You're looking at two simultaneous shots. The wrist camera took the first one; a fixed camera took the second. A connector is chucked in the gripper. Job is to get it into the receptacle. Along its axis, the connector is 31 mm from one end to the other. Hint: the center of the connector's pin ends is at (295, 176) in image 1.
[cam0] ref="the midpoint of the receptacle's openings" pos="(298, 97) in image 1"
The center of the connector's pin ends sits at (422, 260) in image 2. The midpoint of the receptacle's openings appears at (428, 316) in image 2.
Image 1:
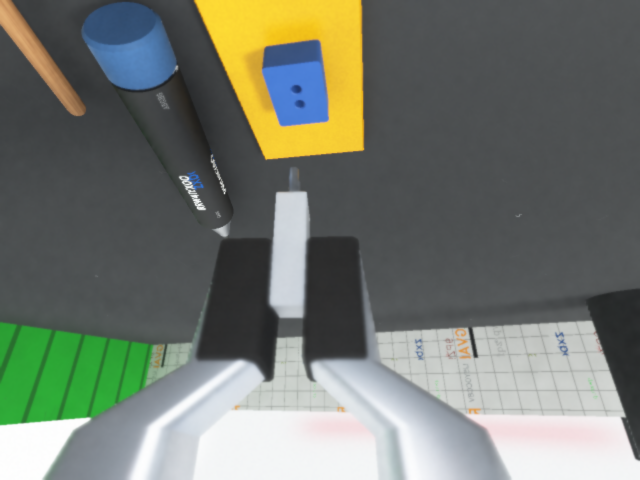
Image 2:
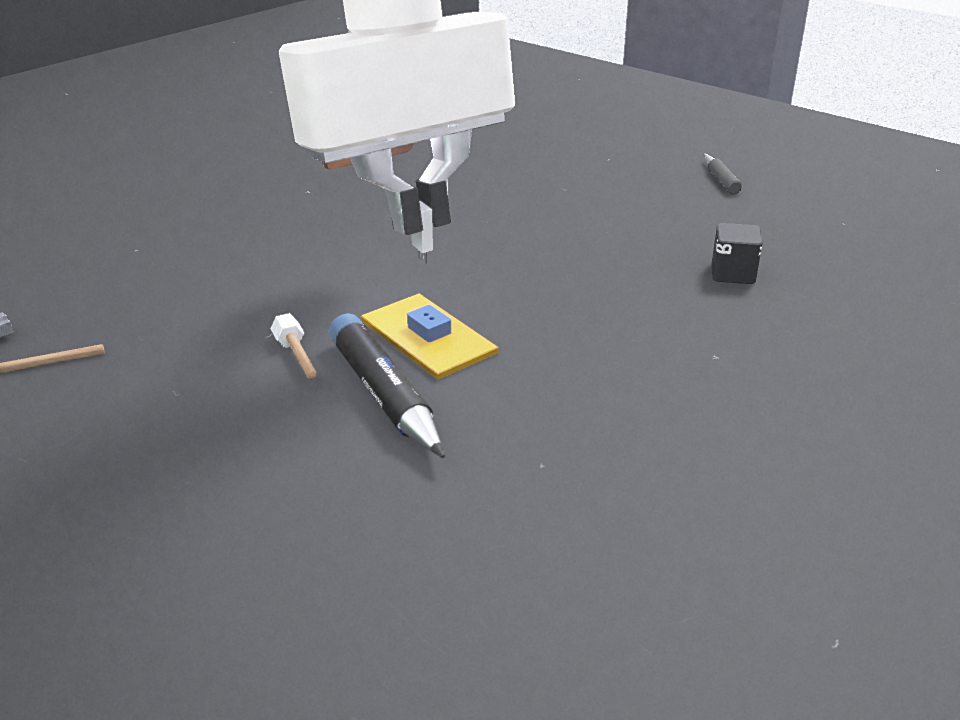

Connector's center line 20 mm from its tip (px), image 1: (292, 258)
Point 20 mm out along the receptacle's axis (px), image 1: (296, 154)
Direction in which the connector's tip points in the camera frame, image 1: [-0.01, -0.91, 0.41]
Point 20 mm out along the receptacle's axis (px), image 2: (427, 283)
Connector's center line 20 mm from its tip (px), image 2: (421, 225)
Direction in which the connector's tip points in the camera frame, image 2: [0.00, 0.83, 0.56]
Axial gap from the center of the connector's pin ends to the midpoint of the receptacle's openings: 30.6 mm
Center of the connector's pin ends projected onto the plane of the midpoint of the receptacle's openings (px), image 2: (425, 311)
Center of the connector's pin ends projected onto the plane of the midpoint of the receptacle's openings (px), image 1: (298, 82)

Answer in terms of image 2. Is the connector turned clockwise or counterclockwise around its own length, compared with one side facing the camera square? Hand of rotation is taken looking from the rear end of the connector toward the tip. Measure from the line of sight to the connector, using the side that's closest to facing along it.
Counterclockwise

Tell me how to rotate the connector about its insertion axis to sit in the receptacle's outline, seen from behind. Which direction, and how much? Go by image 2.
Counterclockwise, 5.9 degrees

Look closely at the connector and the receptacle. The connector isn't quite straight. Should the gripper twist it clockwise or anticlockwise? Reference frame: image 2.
anticlockwise

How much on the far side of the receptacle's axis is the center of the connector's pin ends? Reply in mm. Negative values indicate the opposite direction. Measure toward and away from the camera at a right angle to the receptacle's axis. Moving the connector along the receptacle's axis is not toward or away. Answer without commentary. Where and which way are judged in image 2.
4.7
